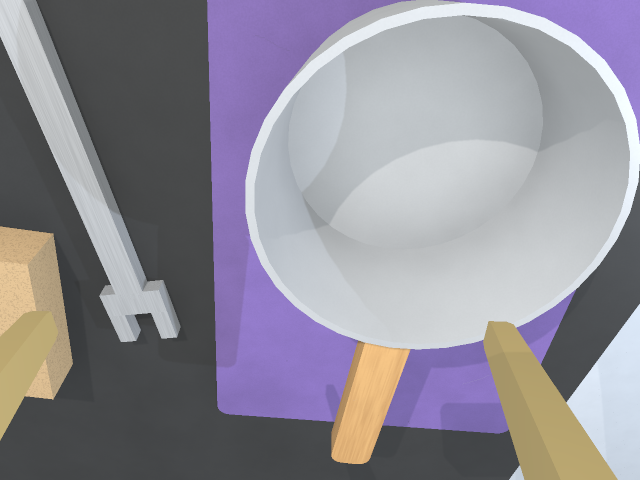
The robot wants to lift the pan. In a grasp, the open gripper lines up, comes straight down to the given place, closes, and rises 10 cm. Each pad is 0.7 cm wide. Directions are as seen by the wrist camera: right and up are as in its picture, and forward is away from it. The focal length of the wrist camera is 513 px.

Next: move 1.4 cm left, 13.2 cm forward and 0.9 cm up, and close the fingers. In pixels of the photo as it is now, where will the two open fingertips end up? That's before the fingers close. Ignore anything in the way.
(171, 258) and (363, 262)

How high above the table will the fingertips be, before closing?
4.5 cm

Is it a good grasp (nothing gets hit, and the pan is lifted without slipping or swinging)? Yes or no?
No

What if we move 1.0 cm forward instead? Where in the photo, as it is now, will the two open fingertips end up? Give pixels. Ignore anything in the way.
(76, 314) and (471, 323)

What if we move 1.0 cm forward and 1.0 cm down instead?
(77, 360) and (470, 369)

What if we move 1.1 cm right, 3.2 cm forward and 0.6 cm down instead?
(155, 326) and (487, 334)

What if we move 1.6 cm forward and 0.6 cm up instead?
(89, 284) and (464, 292)

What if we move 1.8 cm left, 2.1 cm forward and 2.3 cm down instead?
(24, 402) and (385, 410)

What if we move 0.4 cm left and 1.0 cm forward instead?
(62, 314) and (455, 323)
